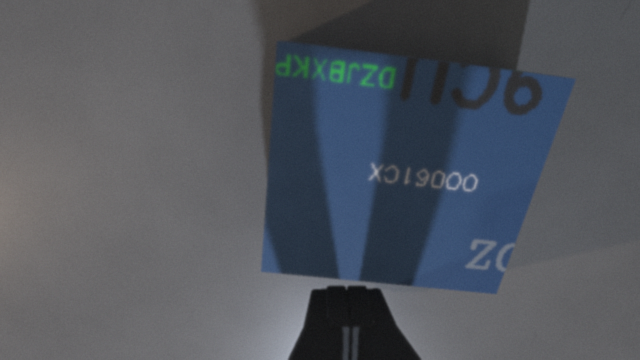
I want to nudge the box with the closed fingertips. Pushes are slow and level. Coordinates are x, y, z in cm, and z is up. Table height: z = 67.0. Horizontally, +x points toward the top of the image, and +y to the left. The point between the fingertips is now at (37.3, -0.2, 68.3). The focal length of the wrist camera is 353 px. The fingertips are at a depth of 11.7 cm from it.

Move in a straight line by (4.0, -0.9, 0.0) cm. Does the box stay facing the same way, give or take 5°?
Yes

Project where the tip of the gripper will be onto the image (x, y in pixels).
(379, 201)

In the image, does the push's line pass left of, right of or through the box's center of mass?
Through it
